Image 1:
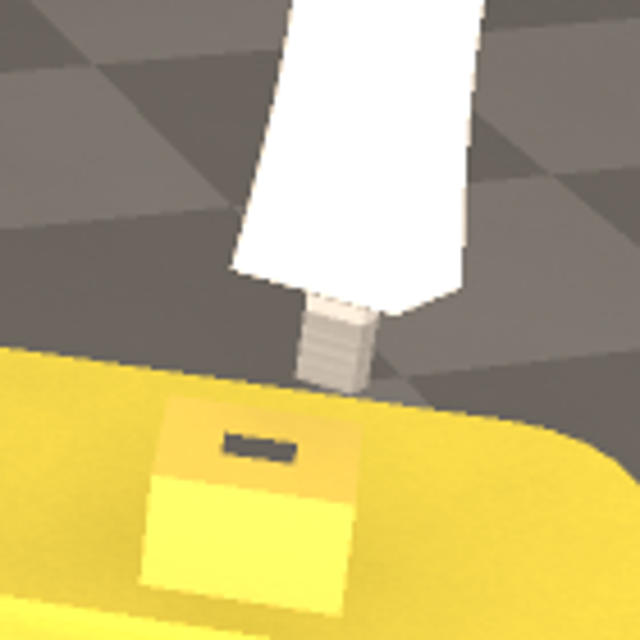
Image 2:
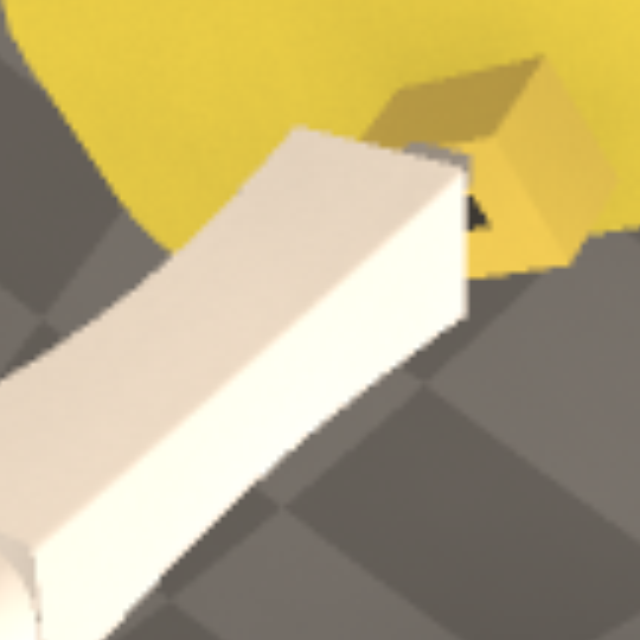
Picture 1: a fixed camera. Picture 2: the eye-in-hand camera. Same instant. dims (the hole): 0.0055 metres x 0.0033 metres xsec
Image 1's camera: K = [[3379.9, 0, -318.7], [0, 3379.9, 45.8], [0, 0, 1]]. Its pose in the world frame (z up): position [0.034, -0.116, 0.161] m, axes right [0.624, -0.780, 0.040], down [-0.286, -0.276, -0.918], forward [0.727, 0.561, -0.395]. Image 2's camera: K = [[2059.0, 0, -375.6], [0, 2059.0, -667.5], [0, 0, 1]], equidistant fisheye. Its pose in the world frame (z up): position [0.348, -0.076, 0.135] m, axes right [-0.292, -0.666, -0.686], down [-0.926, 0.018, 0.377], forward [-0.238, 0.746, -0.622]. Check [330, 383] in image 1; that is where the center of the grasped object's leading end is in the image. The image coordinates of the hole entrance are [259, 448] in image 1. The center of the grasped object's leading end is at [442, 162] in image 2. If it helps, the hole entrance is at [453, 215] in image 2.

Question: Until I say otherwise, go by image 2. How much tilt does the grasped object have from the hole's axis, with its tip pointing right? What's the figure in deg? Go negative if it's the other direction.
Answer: +8.6
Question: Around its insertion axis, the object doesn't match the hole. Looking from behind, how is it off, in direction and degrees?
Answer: Clockwise by 24.0°
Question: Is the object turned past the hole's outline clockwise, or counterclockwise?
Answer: clockwise
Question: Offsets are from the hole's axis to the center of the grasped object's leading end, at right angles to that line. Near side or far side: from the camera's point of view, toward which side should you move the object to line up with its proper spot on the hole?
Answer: Far side
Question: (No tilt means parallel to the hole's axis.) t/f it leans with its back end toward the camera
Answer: true
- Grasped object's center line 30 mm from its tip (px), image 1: [388, 2]
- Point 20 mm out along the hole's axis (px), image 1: [288, 210]
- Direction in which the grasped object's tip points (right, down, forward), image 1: [-0.10, 0.97, 0.21]
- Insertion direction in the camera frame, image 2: [0.69, -0.38, 0.62]
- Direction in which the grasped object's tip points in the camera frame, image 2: [0.77, -0.20, 0.60]
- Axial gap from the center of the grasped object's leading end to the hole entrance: 2.8 mm
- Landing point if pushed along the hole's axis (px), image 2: [459, 138]
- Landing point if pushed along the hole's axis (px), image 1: [326, 414]
